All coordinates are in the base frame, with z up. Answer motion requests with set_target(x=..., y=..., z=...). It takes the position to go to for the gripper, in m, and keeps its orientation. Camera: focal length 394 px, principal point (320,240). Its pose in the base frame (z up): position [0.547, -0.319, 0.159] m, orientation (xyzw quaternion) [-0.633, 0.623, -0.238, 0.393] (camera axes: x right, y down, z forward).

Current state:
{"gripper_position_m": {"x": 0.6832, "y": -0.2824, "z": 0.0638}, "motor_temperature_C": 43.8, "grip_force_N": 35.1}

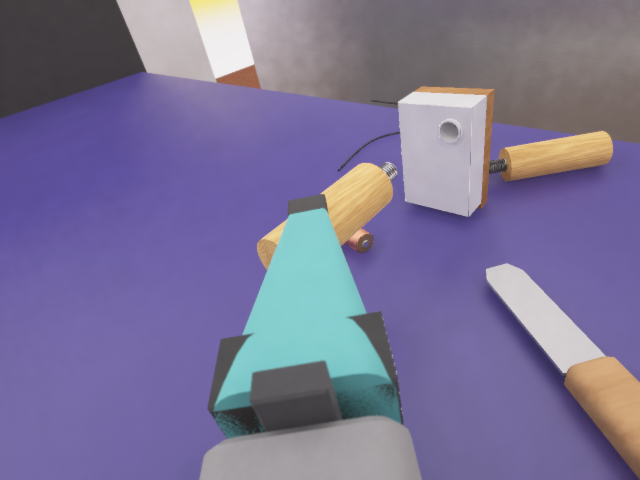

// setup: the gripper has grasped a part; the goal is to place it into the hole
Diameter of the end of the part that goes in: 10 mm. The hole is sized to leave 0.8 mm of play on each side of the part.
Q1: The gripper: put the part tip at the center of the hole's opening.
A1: set_target(x=0.7242, y=-0.3176, z=0.0631)

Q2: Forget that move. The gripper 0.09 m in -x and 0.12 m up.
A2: set_target(x=0.5932, y=-0.2824, z=0.1838)

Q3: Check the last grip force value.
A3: 35.1 N
